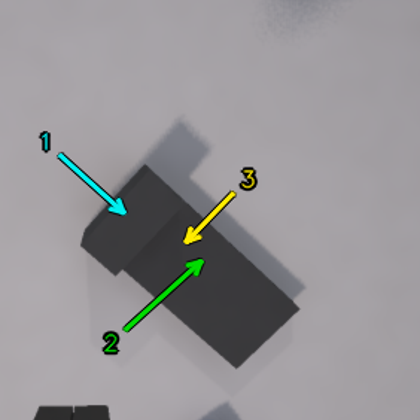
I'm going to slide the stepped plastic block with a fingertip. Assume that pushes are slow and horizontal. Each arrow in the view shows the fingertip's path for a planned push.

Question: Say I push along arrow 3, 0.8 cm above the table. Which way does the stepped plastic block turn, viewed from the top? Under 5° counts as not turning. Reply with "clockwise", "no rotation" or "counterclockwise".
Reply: no rotation
